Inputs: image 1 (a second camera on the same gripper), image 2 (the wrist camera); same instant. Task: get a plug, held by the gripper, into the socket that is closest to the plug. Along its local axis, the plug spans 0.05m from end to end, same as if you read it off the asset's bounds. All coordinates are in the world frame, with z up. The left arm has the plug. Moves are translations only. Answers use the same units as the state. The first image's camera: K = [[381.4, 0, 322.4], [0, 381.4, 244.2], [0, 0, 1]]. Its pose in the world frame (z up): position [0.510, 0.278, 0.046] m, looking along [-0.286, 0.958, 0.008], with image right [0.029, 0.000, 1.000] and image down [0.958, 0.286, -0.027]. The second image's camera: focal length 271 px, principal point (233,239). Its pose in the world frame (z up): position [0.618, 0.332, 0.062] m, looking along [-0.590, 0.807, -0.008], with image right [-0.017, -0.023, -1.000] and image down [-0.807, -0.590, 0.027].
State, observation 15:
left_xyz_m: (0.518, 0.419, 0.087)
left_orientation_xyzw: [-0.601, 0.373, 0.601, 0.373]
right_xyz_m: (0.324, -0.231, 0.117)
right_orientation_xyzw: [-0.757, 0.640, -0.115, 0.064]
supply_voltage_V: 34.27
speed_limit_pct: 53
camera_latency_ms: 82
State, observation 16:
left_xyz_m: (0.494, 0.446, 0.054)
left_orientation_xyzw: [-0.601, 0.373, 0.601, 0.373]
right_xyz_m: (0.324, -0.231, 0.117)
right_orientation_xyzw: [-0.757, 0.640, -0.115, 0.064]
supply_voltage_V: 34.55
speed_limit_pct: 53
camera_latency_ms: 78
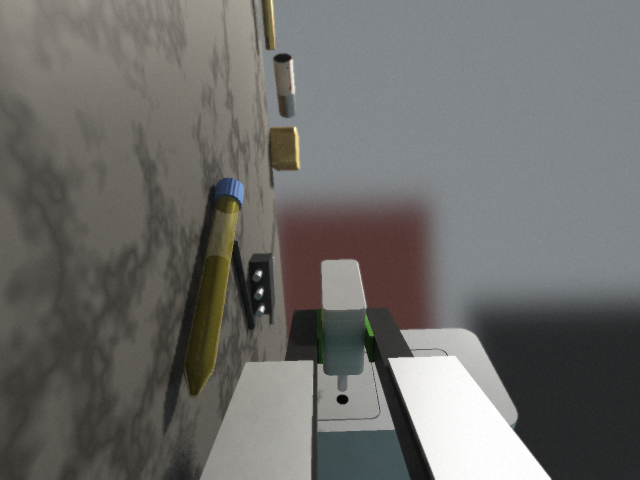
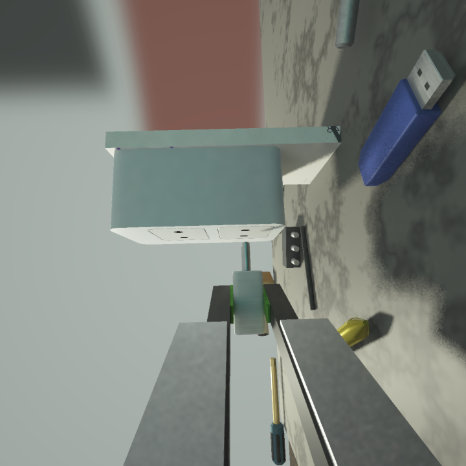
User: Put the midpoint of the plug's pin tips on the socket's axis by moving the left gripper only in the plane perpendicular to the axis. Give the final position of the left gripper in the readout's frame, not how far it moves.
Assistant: (0.494, 0.446, 0.054)
